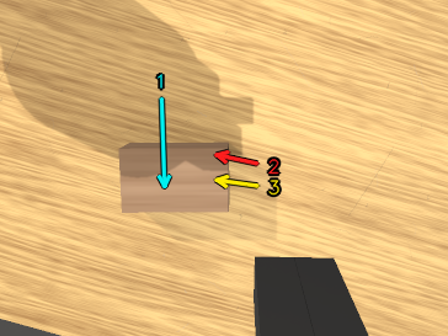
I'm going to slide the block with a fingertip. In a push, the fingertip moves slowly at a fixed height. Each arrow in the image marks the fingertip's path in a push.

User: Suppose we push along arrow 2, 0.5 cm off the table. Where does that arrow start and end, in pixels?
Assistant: From [256, 163] to [217, 154]

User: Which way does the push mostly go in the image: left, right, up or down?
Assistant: left

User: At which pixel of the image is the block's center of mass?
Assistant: [177, 176]

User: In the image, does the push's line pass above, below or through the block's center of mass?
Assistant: Above it

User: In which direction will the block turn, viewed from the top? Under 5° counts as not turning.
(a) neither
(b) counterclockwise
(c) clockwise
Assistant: b
